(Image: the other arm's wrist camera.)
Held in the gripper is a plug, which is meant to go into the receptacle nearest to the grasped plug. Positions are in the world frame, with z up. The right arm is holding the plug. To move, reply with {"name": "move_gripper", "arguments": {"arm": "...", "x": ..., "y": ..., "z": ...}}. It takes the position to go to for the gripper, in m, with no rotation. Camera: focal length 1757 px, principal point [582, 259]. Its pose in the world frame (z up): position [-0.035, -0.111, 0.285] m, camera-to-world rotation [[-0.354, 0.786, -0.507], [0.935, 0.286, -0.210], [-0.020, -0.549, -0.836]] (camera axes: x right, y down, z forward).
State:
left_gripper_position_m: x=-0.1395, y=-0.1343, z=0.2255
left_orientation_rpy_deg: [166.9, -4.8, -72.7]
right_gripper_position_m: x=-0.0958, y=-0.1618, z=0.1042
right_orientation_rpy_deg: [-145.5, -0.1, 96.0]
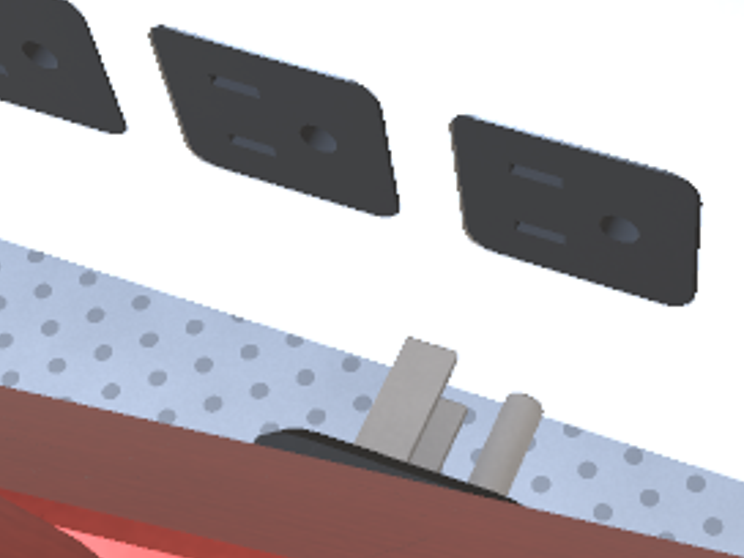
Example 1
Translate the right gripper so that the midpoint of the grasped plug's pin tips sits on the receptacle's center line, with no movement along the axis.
{"name": "move_gripper", "arguments": {"arm": "right", "x": -0.0958, "y": -0.1614, "z": 0.0986}}
